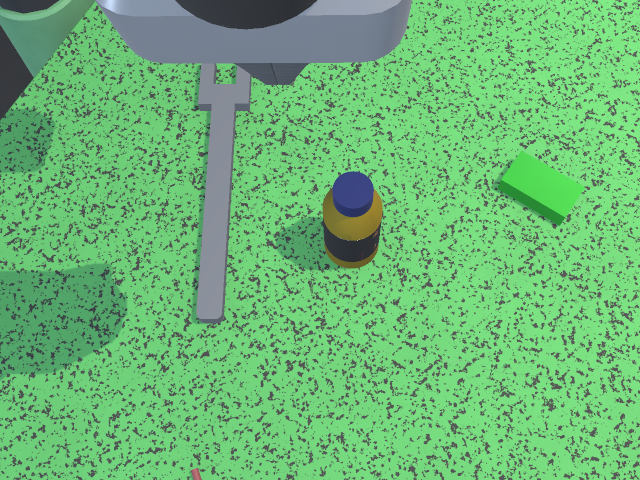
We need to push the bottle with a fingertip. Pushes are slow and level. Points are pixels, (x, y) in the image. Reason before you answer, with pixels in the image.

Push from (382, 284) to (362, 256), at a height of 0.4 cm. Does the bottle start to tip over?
Center of mass: (352, 221)
The push is 0.4 cm up, and the edge of the base is 2.1 cm past the center of mass.
Tipping takes table friction over about 5.2, and most tables have less.
Answer: No
